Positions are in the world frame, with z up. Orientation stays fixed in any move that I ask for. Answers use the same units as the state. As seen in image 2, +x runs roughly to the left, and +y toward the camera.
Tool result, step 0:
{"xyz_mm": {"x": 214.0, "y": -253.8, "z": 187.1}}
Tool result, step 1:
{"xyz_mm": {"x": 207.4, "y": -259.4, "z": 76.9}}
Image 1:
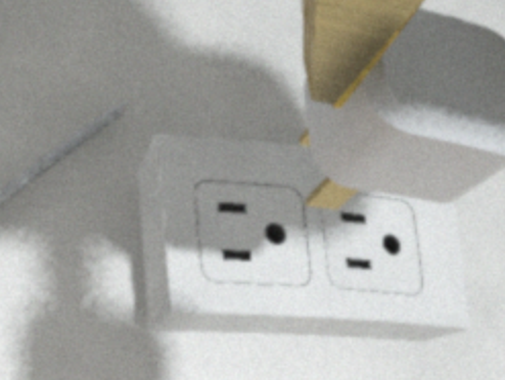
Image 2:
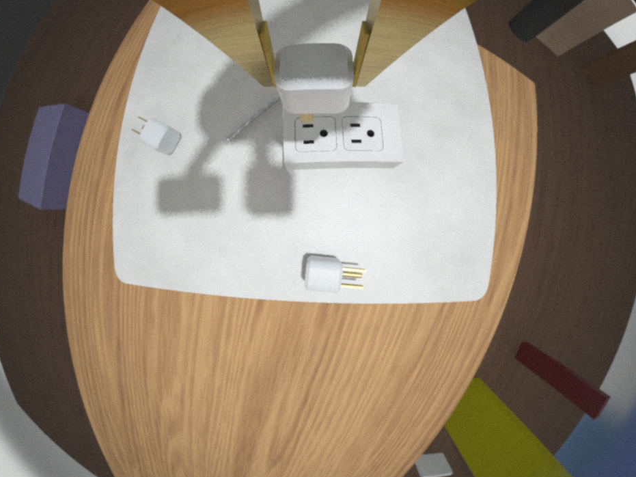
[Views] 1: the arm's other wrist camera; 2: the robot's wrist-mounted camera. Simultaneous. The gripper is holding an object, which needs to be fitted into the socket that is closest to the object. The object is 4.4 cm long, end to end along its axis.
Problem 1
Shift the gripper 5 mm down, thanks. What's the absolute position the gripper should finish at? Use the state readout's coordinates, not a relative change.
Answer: {"x": 207.4, "y": -259.4, "z": 71.9}

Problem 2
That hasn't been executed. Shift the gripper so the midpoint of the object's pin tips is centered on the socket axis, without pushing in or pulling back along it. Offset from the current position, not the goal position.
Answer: {"x": 0.3, "y": -4.1, "z": 0.0}
